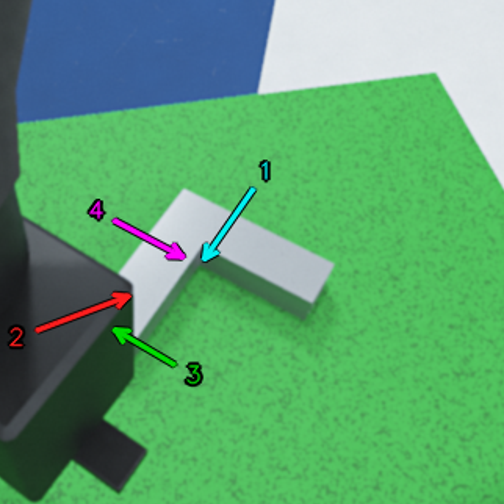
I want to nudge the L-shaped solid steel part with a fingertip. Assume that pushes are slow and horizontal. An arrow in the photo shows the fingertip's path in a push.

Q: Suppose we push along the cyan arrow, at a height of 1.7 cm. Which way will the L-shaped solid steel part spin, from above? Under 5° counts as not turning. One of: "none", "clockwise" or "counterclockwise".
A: none
